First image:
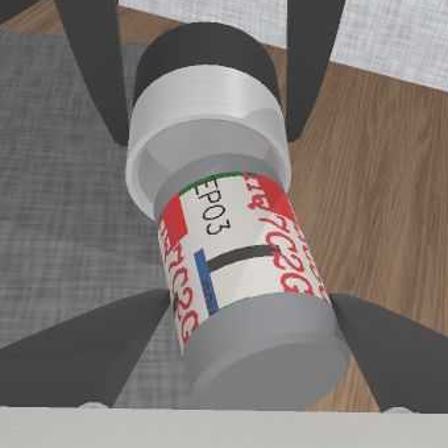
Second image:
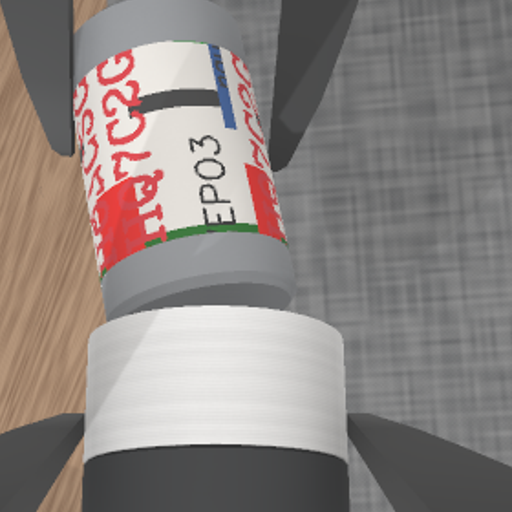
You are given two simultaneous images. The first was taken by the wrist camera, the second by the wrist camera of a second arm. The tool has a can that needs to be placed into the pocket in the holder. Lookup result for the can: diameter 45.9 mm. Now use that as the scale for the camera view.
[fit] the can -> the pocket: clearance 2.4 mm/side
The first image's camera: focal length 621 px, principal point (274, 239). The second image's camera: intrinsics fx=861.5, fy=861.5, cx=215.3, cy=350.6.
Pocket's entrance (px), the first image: (209, 180)
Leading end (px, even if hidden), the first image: (218, 200)
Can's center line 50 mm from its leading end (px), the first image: (253, 314)
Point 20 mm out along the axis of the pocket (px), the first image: (210, 221)
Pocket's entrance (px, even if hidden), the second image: (215, 345)
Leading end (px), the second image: (204, 316)
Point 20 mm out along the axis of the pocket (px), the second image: (215, 265)
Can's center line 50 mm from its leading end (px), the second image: (168, 131)
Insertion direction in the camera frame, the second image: [0.00, 0.96, -0.27]
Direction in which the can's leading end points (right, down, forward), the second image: [0.18, 0.95, -0.26]
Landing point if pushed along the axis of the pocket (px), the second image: (203, 348)
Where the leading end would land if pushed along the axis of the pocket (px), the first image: (217, 184)
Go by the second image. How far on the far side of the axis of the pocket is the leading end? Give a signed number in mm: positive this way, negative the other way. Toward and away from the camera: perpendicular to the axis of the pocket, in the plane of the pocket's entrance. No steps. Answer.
2.3
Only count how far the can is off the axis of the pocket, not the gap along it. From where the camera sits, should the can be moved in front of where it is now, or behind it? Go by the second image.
in front
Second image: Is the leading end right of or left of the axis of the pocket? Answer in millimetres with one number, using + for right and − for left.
-2.8
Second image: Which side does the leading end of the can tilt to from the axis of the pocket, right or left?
Right
